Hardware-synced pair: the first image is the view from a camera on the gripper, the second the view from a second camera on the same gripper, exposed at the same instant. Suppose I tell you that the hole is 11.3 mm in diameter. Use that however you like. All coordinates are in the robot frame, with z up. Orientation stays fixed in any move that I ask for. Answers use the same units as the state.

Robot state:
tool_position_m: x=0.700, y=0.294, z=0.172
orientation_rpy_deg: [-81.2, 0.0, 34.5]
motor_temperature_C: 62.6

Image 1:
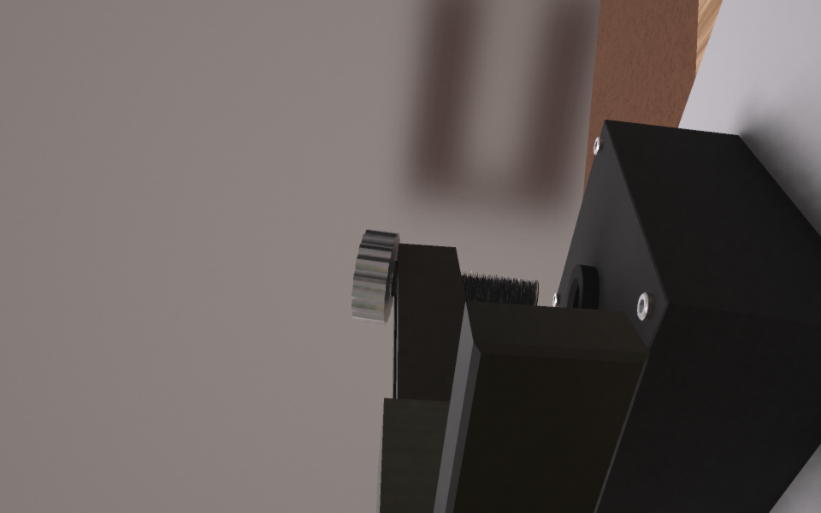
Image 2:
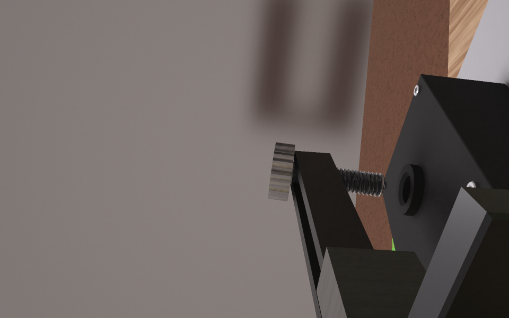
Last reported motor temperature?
62.6 C
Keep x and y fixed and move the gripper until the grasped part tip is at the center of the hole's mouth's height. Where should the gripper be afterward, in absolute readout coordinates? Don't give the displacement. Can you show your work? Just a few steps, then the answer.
Now at x=0.700, y=0.294, z=0.172
Move by x=0.000, y=0.000, z=-0.009
x: 0.700 + 0.000 = 0.700
y: 0.294 + 0.000 = 0.294
z: 0.172 - 0.009 = 0.163
=> x=0.700, y=0.294, z=0.163
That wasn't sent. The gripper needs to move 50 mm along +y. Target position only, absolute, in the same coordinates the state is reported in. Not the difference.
x=0.700, y=0.344, z=0.172
